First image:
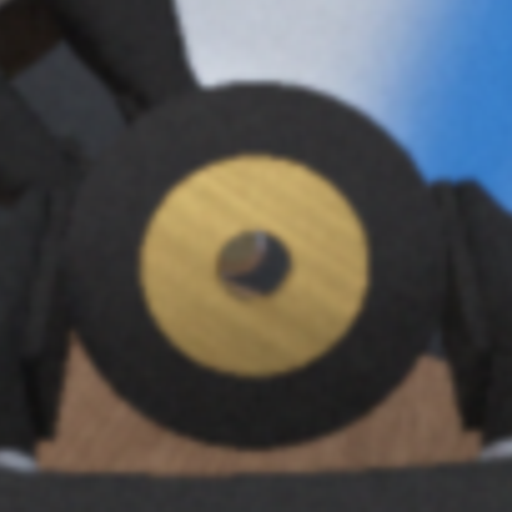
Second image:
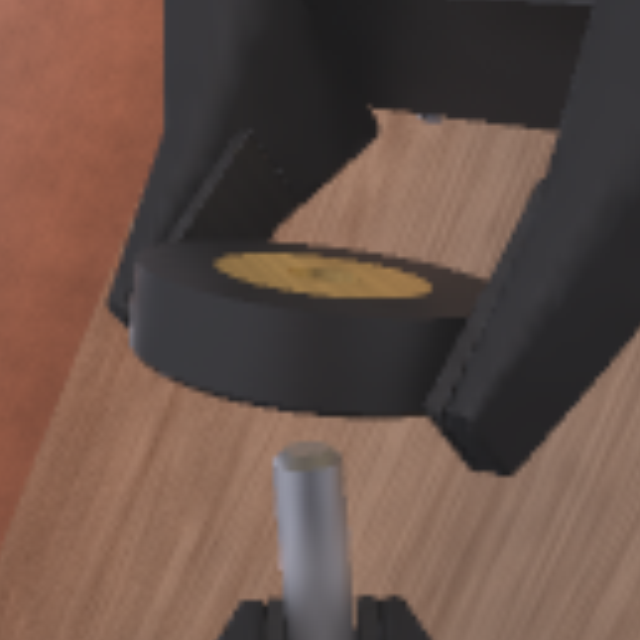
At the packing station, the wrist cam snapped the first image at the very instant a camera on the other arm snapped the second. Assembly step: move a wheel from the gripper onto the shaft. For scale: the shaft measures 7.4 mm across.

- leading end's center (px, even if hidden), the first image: (255, 262)
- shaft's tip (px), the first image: (235, 241)
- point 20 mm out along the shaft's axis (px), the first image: (264, 225)
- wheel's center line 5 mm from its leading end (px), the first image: (254, 264)
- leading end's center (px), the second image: (312, 363)
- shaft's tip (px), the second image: (306, 448)
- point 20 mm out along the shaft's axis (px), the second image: (291, 259)
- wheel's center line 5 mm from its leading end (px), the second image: (318, 317)
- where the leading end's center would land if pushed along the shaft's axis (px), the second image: (319, 439)
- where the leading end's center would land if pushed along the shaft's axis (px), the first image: (243, 267)
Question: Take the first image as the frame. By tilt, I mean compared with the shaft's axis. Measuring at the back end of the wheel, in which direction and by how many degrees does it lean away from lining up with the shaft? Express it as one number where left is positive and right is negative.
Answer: +9.1°
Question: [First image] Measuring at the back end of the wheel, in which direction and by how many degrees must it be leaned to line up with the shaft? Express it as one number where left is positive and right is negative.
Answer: -9.1°
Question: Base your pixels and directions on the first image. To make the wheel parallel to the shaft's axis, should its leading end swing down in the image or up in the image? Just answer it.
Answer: down
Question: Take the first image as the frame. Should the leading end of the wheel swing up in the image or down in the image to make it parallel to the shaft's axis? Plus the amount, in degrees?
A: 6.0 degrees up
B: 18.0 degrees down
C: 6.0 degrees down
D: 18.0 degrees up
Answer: C
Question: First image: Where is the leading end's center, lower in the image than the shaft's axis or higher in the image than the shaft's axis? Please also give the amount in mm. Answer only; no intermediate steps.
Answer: 3 mm lower
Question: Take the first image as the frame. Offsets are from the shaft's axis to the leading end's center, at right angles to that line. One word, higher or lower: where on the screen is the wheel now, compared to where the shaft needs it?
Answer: lower
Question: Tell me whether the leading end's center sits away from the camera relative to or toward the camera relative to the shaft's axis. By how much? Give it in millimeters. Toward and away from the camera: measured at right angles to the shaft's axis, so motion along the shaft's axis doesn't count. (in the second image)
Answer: 3 mm away
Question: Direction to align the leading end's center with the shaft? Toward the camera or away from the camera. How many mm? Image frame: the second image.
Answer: 3 mm toward
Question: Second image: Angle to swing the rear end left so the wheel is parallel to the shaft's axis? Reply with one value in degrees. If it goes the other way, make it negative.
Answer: 10.8
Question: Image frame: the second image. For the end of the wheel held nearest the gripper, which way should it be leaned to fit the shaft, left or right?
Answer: left
